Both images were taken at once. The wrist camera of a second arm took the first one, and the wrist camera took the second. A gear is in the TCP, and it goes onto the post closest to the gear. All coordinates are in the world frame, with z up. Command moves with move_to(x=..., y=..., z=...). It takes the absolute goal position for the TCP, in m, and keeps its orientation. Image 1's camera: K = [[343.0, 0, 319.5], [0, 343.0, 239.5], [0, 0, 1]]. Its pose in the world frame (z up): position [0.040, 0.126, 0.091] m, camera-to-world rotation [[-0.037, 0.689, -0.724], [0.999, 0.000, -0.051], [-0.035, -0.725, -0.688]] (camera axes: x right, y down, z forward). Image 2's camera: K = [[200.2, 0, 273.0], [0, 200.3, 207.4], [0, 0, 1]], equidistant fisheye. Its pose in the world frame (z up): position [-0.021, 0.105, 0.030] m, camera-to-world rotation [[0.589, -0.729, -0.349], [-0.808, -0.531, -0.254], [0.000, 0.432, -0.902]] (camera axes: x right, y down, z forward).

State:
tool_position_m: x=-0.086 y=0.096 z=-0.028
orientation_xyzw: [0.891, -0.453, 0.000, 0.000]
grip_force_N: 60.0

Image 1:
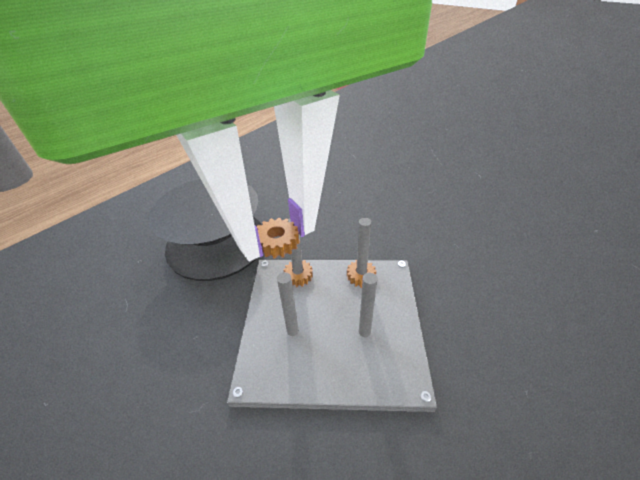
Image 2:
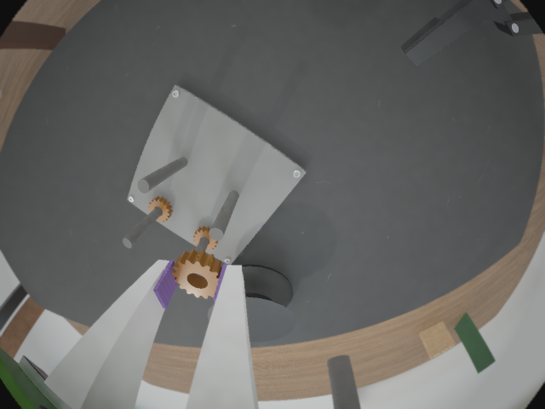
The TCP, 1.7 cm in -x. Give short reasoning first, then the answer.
Now at x=-0.086 y=0.096 z=-0.028
Move by x=-0.017 y=0.000 z=0.000
x: -0.086 - 0.017 = -0.103
y: 0.096 + 0.000 = 0.096
z: -0.028 + 0.000 = -0.028
Answer: move_to(x=-0.103, y=0.096, z=-0.028)

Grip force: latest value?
60.0 N
